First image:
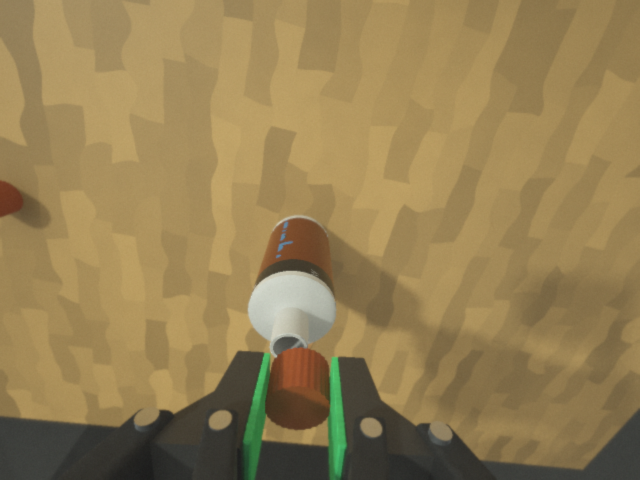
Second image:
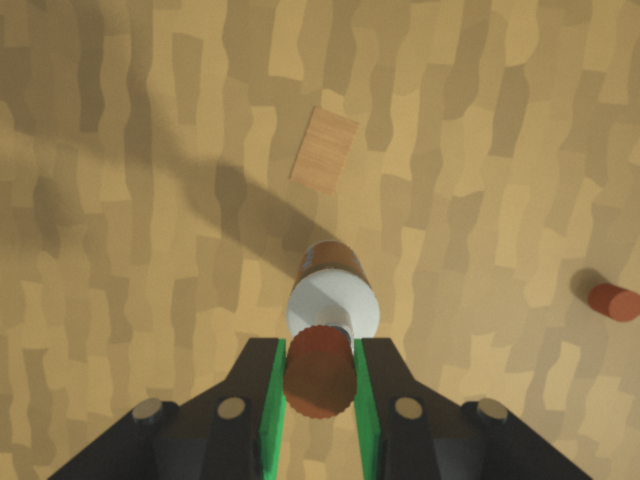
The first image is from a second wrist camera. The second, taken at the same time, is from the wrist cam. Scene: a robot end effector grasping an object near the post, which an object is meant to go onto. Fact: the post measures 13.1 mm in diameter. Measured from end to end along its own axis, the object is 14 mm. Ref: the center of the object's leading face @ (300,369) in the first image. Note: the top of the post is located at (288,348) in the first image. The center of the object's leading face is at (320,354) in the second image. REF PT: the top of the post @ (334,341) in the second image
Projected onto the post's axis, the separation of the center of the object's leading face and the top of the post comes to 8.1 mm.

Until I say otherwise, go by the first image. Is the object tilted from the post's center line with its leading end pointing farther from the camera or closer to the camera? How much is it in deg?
closer, 0.5°

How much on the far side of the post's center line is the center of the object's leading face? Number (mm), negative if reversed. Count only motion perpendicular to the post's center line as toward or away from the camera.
0

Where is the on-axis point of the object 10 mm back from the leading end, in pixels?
(298,397)

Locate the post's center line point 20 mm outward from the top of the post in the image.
(283,401)

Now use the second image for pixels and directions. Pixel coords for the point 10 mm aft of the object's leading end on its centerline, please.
(320,376)

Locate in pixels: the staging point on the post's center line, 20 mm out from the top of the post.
(336,383)

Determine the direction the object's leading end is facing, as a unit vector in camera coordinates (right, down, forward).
[0.00, -0.17, 0.99]

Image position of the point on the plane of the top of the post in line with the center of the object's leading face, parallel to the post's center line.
(320,340)

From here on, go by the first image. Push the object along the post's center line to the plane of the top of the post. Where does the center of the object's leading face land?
(301,350)
